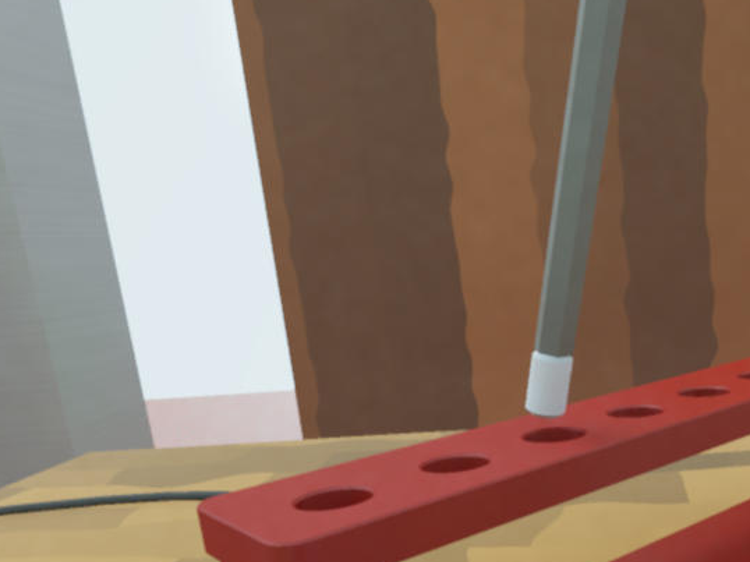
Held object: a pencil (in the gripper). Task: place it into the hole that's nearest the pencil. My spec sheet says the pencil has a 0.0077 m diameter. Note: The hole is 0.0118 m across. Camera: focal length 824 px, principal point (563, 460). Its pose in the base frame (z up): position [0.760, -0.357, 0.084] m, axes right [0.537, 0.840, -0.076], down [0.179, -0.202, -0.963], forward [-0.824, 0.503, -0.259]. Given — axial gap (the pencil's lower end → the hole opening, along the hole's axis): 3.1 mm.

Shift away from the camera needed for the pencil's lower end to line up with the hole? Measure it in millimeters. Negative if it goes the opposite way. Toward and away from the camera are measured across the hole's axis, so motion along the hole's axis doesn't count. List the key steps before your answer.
Bottom at (544, 413), hole at (554, 434)
Gap along the axis ≈ 3.1 mm
Pushed straight in, it lands at (546, 429)
Its miss has a component of 5.9 px farther from the camera
Scale that way ≈ 1.17 px/mm
Offset = 5.9 / 1.17 = 5.0 mm
=> -5.0
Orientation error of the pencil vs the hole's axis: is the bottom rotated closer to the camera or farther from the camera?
farther
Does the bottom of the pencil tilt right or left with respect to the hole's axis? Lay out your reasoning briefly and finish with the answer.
Bottom at (544, 413)
50 mm back along its center line: (583, 139)
If it were straight, that would be at (521, 139)
The difference has a component of 60.3 px right
At about 5.73 px/mm, that's 60.3 / 5.73 = 10.5 mm
Its rear end leans asin(10.5 / 50) = 12° that way, so its bottom points left
=> left
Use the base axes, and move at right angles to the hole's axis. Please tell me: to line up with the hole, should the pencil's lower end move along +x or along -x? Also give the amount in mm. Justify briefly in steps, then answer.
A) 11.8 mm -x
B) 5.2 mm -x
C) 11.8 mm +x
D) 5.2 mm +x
Move right ≈ 1.5 mm, along [0.51, 0.86, 0.00]
Move farther from the camera ≈ -5.1 mm, along [-0.86, 0.51, 0.00]
x: 1.5 × 0.51 + -5.1 × -0.86 = 5.2 mm
=> D
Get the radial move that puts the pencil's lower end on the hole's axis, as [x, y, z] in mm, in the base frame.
[5.1, -1.3, 0.0]
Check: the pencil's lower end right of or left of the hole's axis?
left
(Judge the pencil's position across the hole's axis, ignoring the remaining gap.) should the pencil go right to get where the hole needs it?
yes
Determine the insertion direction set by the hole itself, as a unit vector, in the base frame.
[0.00, 0.00, -1.00]
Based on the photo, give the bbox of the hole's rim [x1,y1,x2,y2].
[523, 427, 584, 442]
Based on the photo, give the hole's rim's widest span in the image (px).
62 px
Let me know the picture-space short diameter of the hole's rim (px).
14 px
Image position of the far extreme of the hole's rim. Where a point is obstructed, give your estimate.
(553, 427)
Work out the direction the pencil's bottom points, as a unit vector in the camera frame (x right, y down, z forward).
[-0.14, 0.91, 0.39]
